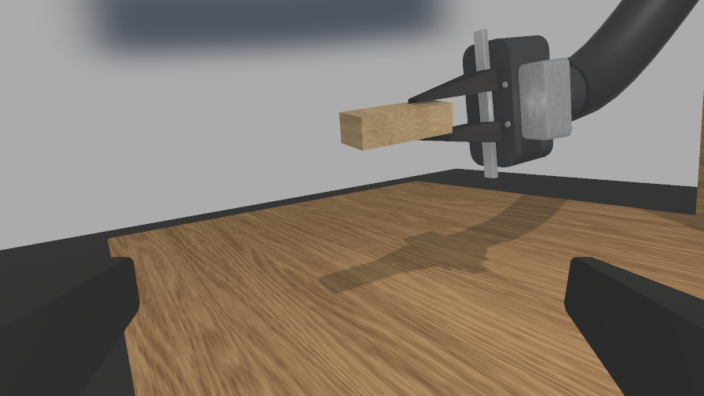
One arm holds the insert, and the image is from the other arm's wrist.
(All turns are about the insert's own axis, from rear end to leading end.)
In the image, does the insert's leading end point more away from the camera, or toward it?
toward

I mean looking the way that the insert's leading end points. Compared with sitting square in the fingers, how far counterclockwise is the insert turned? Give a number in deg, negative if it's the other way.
9
